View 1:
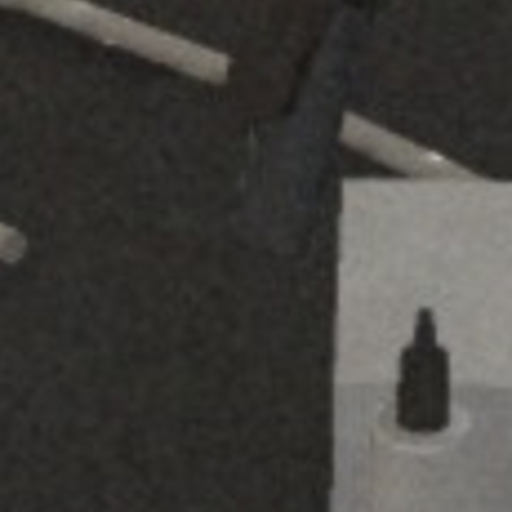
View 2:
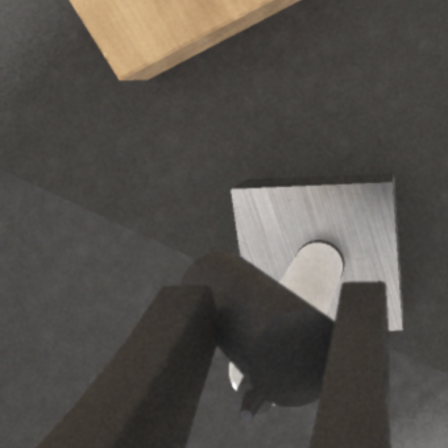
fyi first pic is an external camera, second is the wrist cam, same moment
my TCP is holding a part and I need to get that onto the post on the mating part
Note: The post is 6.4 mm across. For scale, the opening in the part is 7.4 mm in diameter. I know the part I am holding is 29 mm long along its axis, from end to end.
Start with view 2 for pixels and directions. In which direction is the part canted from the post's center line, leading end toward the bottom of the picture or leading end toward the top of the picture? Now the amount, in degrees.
1 degree down

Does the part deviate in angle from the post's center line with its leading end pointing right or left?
left

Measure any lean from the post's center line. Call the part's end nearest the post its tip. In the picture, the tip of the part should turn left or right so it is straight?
right

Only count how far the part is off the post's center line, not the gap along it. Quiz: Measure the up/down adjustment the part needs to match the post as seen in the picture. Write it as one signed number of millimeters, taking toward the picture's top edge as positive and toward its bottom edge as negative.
-20.2 mm
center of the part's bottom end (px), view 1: (268, 250)
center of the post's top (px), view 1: (425, 312)
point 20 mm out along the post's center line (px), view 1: (429, 159)
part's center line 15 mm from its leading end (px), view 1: (298, 123)
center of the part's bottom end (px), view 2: (220, 288)
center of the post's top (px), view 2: (245, 416)
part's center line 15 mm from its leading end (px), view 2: (255, 319)
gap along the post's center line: 2.5 mm
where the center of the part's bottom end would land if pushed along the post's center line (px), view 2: (225, 283)
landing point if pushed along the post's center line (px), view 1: (268, 268)

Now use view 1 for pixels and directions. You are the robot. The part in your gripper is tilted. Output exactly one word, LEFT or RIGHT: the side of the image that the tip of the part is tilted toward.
LEFT

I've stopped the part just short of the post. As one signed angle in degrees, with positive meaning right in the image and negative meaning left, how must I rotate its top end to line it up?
-13°
